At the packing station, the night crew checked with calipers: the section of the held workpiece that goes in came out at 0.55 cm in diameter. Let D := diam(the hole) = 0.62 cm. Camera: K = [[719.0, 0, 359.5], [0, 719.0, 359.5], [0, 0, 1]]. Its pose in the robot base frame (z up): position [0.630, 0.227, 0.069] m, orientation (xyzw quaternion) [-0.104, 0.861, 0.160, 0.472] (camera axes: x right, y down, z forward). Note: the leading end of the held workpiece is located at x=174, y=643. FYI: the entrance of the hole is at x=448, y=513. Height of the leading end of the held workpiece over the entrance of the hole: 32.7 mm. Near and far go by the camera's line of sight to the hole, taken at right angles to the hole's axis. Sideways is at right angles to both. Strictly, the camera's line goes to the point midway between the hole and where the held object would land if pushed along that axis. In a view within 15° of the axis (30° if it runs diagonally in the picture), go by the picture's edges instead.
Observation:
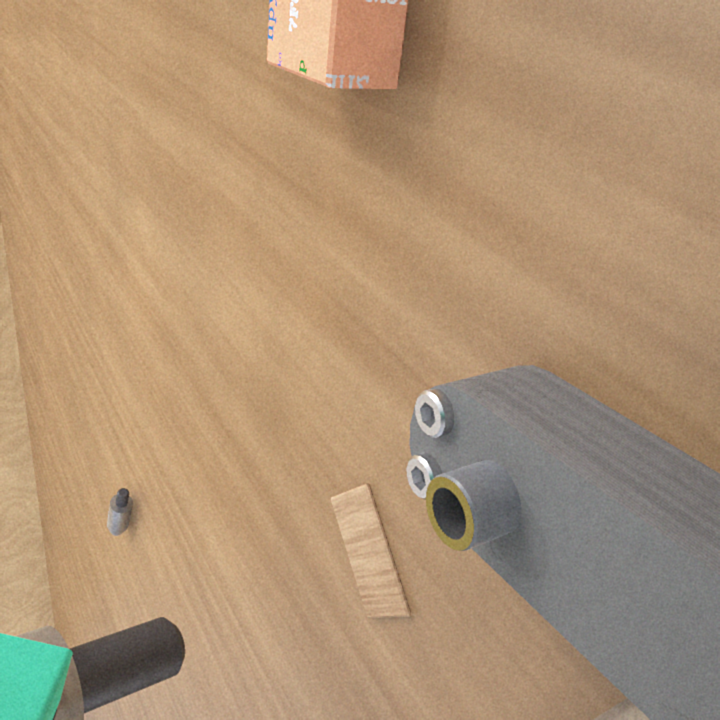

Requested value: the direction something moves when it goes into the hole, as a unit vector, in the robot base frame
[0.00, 0.00, -1.00]
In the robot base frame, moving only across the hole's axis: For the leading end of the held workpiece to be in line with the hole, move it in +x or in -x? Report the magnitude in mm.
-x, 0.4 mm
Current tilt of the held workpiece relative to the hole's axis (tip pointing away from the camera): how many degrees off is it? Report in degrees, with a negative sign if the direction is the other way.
15
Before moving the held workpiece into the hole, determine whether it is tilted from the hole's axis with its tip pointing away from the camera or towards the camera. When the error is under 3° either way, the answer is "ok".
Away
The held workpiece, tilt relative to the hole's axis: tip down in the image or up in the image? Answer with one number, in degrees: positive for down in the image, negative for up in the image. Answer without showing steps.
0
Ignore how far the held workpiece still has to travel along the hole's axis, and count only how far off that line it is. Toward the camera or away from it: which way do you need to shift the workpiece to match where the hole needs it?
Toward
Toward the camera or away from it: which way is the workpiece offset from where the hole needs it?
Away
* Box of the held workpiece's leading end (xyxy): [164, 622, 185, 663]
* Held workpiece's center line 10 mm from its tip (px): x=70, y=683
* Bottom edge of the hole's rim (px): x=458, y=539
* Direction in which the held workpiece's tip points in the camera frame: [0.72, -0.07, 0.69]
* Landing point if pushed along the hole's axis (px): x=444, y=539
